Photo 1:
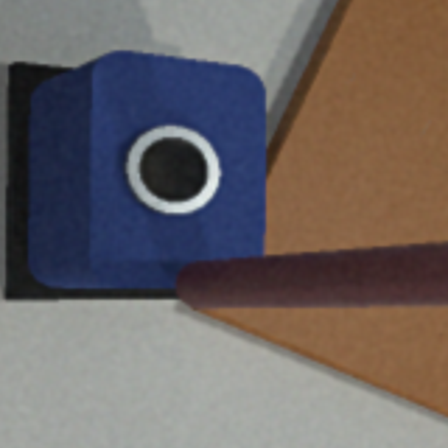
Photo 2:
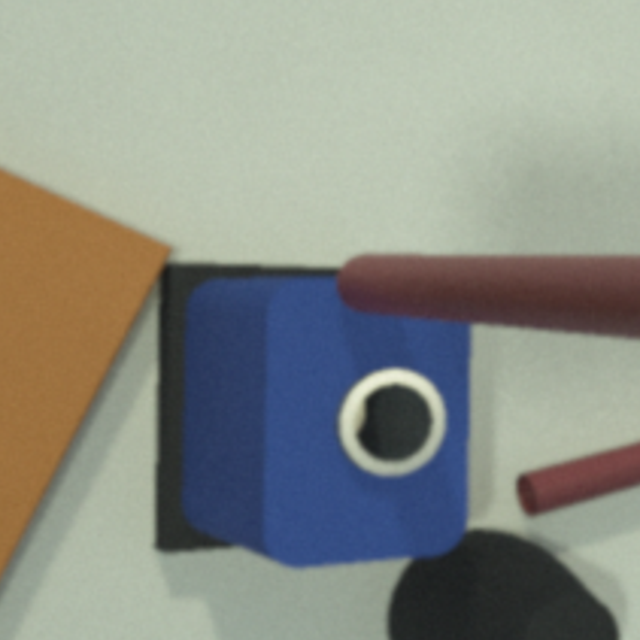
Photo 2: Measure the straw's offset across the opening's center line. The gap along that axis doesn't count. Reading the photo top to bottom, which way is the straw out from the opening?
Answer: Toward the top
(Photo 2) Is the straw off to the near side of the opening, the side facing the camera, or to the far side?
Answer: near
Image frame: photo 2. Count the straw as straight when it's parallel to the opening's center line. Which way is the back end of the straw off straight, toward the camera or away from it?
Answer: Toward the camera, by 2°.
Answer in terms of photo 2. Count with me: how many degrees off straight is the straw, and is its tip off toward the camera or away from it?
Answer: 2 degrees, away from the camera.
